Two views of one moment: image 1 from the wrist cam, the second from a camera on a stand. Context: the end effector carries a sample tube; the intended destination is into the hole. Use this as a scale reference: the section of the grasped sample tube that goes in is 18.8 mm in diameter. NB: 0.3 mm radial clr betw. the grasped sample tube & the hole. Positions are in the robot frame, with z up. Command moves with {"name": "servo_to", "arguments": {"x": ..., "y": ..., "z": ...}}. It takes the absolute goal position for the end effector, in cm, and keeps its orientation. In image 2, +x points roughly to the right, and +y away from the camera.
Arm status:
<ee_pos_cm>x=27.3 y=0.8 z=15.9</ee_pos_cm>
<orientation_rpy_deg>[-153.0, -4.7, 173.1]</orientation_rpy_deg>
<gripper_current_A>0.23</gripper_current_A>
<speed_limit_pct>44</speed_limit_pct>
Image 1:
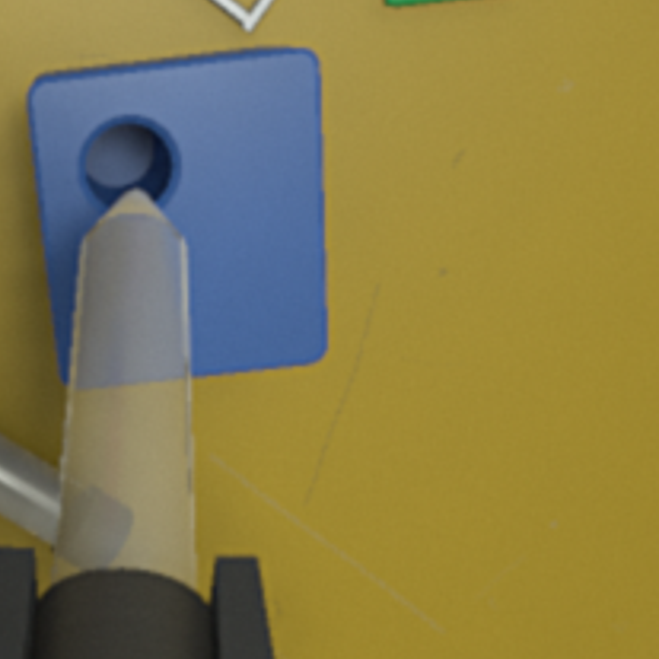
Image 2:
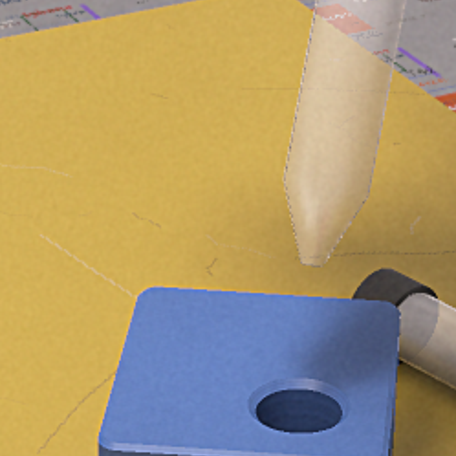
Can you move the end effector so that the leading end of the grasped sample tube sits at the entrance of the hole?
{"name": "servo_to", "arguments": {"x": 27.1, "y": 0.6, "z": 12.4}}
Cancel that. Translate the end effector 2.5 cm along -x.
{"name": "servo_to", "arguments": {"x": 24.8, "y": 0.8, "z": 15.9}}
